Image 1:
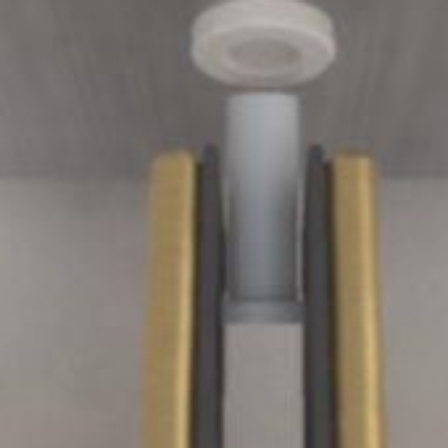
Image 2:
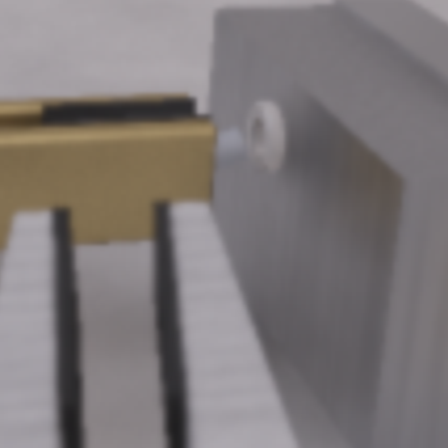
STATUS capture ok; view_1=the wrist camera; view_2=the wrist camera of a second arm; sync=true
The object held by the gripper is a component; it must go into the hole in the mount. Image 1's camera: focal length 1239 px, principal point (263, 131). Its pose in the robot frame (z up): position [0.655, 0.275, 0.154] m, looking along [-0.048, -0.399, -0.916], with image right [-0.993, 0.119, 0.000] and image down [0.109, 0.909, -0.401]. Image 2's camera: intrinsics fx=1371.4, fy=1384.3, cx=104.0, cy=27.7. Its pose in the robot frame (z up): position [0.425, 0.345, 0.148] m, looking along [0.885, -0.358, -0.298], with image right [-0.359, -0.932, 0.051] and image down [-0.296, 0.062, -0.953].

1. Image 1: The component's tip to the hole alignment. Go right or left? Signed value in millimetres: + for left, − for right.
0
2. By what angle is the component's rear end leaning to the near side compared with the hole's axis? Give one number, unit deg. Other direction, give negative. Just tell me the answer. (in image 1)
-17.1
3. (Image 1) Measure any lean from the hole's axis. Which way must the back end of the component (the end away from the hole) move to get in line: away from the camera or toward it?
Toward it
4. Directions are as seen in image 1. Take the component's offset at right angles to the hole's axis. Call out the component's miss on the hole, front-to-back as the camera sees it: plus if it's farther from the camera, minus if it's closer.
+1 mm
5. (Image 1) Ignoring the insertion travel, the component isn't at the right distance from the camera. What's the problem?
It's too far from the camera.
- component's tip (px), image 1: (262, 98)
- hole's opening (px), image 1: (263, 58)
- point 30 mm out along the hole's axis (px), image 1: (263, 369)
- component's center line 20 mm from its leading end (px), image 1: (263, 310)
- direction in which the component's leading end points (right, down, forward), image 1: [0.00, -0.99, 0.11]
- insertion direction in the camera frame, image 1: [0.00, -0.92, 0.40]
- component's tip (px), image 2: (240, 144)
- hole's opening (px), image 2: (258, 137)
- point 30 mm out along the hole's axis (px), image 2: (112, 144)
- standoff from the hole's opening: 4 mm
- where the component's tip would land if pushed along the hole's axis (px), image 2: (258, 143)
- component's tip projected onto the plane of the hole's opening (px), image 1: (262, 64)
